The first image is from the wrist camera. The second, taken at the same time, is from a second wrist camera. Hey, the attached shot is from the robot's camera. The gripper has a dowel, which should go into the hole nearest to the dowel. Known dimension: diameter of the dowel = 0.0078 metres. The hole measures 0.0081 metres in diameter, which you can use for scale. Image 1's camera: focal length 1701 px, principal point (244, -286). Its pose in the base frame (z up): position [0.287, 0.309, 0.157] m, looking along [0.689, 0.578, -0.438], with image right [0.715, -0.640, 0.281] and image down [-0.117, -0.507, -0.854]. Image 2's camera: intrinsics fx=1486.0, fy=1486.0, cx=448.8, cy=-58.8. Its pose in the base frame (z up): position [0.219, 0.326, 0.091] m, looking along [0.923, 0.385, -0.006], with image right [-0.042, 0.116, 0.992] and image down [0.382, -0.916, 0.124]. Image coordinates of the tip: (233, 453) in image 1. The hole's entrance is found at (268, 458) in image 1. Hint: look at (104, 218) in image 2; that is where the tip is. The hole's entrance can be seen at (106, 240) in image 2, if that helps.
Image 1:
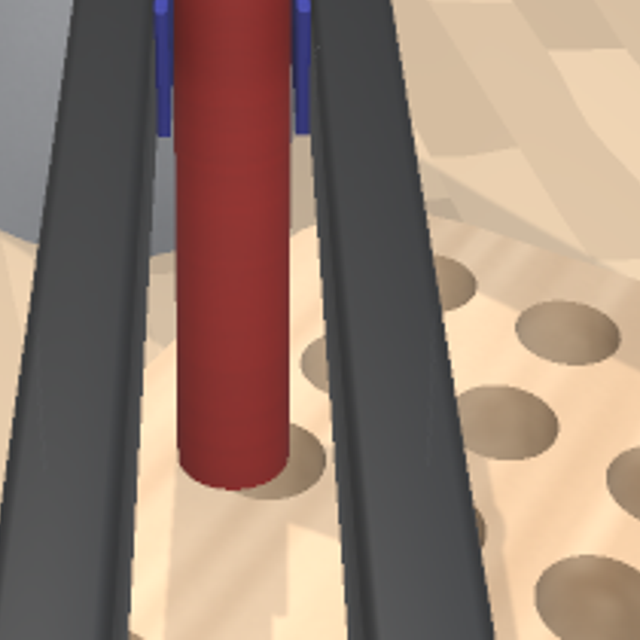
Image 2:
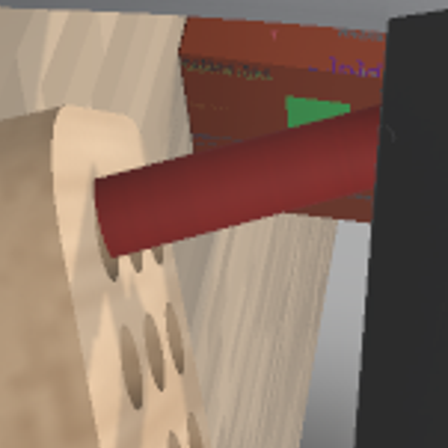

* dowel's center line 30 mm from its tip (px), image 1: (232, 53)
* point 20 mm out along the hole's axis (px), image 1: (267, 207)
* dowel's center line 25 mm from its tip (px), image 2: (356, 151)
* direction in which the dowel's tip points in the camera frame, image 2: [-0.96, 0.24, -0.11]
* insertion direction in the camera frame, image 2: [-0.97, 0.22, -0.05]
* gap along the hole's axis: 0.4 mm
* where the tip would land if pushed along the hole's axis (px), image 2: (99, 219)
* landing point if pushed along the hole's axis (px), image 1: (233, 458)

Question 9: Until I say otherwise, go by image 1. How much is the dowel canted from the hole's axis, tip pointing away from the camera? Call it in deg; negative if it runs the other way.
-4.0

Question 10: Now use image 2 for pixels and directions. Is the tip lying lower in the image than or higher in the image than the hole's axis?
higher

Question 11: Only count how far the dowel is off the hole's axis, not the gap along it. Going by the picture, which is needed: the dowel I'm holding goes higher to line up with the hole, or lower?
lower
